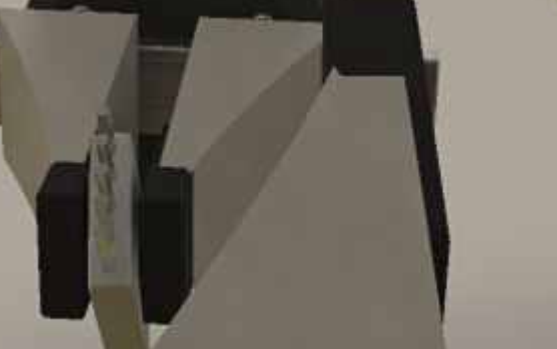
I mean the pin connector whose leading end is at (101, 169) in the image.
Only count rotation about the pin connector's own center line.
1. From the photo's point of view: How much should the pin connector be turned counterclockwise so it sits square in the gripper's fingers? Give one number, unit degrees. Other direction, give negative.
-7.1
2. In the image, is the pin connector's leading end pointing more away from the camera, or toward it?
Toward
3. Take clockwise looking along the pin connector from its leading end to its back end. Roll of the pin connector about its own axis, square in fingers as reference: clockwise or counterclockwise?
Counterclockwise
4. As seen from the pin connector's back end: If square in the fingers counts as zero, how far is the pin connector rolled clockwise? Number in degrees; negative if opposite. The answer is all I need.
7.1
